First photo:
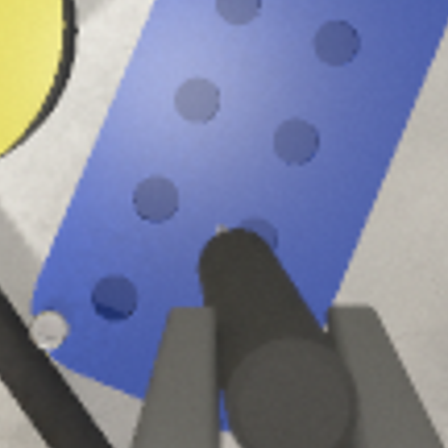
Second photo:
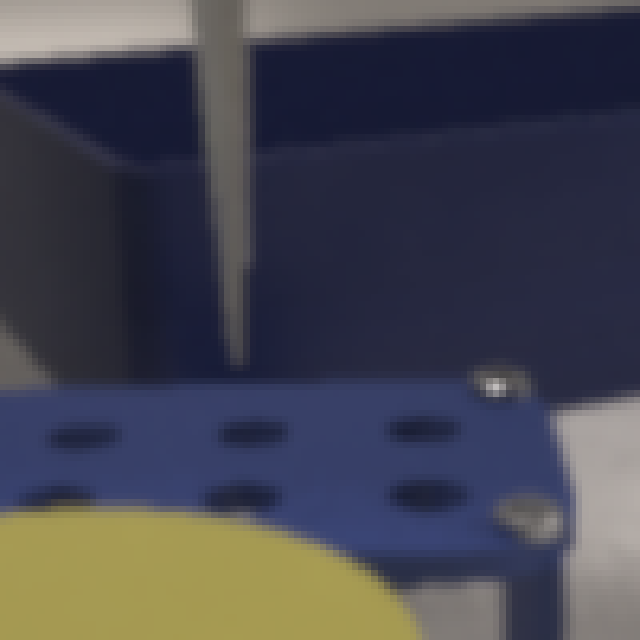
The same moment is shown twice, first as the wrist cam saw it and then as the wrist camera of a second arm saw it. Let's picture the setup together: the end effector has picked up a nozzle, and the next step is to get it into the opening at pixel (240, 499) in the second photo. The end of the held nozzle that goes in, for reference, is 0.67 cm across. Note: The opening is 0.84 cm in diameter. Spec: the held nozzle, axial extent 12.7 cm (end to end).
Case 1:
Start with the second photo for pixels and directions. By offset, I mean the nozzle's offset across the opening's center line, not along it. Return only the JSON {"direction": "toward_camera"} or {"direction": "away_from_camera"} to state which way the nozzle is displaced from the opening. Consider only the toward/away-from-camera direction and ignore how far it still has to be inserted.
{"direction": "away_from_camera"}

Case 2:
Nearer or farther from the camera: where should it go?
nearer
